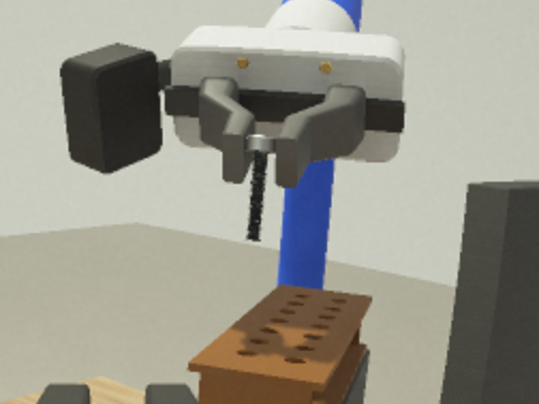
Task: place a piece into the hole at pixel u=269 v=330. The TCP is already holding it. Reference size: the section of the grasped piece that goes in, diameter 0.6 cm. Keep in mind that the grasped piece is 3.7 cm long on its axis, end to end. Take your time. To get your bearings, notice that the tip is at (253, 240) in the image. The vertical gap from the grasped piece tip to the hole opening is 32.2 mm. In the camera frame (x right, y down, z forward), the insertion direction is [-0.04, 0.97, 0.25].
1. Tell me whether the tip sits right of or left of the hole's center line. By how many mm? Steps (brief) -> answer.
Tip at (253, 240), hole at (269, 330)
Gap along the axis ≈ 32.2 mm
Pushed straight in, it lands at (246, 328)
Its miss has a component of 23.5 px left
Scale that way ≈ 2.76 px/mm
Offset = 23.5 / 2.76 = 8.5 mm
=> 8.5 mm left
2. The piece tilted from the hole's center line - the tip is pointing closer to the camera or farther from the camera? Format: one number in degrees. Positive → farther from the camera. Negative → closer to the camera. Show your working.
If it were straight, the piece would be seen about 81° from end-on
It's seen about 90° from end-on
Its top leans 90 - 81 = 9° farther from the camera, so its tip points closer to the camera
=> -9
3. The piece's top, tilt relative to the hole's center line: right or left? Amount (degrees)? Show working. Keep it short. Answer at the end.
Tip at (253, 240)
30 mm back along its center line: (260, 156)
If it were straight, that would be at (258, 156)
The difference has a component of 1.8 px right
At about 2.85 px/mm, that's 1.8 / 2.85 = 0.6 mm
Its top leans asin(0.6 / 30) = 1° that way, so its tip points left
=> 1° right
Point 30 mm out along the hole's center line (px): (276, 248)
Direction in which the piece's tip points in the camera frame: [-0.09, 0.99, 0.10]
